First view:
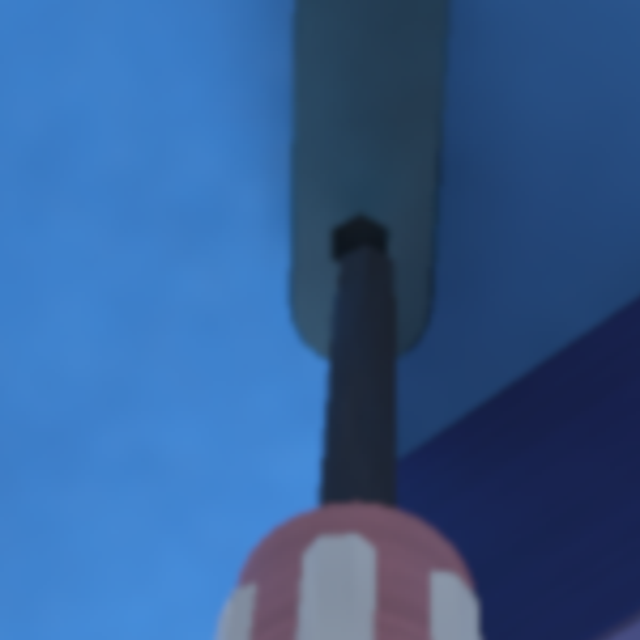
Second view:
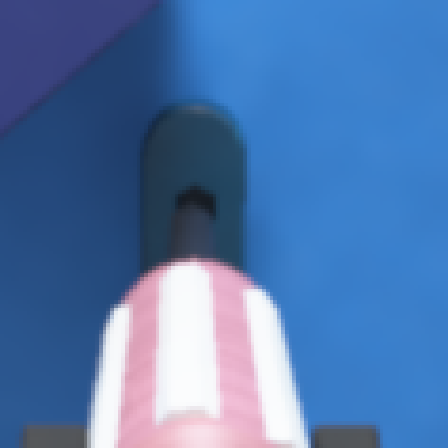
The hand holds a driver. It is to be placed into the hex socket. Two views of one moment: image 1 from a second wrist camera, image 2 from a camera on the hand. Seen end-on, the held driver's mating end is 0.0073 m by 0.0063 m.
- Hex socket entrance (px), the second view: (195, 207)
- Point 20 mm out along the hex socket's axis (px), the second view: (192, 230)
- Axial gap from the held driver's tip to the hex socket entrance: 10.8 mm
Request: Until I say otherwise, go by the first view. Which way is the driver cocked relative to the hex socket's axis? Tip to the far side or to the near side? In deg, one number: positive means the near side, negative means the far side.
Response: 0
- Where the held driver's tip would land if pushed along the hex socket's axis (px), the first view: (364, 238)
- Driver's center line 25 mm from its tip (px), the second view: (191, 256)
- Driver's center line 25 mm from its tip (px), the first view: (362, 362)
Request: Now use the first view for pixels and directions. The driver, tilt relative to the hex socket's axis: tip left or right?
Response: Right
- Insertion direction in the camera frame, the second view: [0.03, -0.28, 0.96]
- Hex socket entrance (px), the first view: (360, 244)
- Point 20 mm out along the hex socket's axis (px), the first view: (363, 309)
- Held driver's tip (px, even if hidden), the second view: (190, 224)
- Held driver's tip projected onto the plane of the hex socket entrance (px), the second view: (192, 212)
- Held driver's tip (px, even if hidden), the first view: (366, 272)
